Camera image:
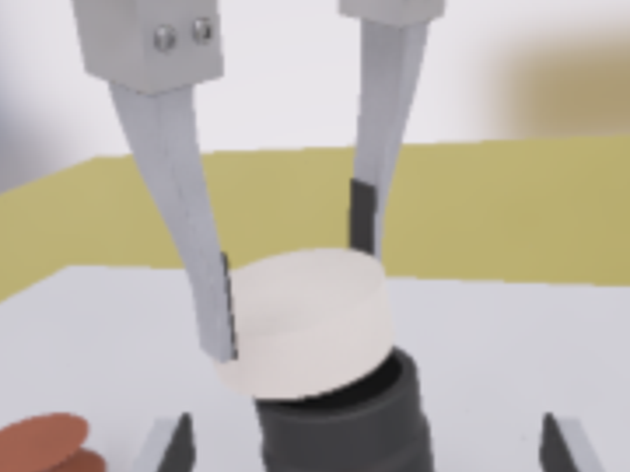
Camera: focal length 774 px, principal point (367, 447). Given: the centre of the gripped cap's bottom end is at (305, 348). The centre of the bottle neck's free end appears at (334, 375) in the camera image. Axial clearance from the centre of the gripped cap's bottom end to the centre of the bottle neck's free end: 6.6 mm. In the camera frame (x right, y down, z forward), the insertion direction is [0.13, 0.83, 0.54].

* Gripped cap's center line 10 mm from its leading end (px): (297, 316)
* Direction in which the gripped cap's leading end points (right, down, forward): [0.17, 0.79, 0.59]
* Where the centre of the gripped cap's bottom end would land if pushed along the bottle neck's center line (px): (309, 370)
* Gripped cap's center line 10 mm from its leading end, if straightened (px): (298, 315)

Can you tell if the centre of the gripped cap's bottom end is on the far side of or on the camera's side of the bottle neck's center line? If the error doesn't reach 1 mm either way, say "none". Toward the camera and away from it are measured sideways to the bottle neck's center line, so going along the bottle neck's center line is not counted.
Far side

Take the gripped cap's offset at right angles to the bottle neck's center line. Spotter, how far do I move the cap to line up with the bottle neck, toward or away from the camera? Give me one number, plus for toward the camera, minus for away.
+6.0 mm

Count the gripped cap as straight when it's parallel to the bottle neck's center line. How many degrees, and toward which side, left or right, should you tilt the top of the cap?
2 degrees, right

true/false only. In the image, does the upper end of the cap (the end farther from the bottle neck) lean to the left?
true

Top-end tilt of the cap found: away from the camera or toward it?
The top end is tilted 3° toward the camera.
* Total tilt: 4°
